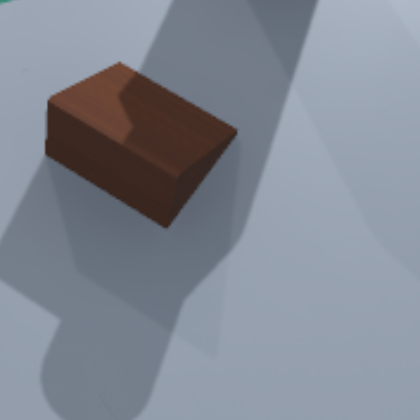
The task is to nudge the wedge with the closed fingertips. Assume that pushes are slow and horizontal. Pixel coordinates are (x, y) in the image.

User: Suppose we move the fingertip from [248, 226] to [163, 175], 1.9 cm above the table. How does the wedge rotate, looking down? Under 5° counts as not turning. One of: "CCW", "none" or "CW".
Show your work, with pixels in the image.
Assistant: In the image, it goes mostly left.
The center of mass is at [134, 139]. Projected to the push's height, it's at [136, 125].
The push's line passes below the center of mass.
Pushing left, below the center of mass, turns it clockwise.
Answer: CW
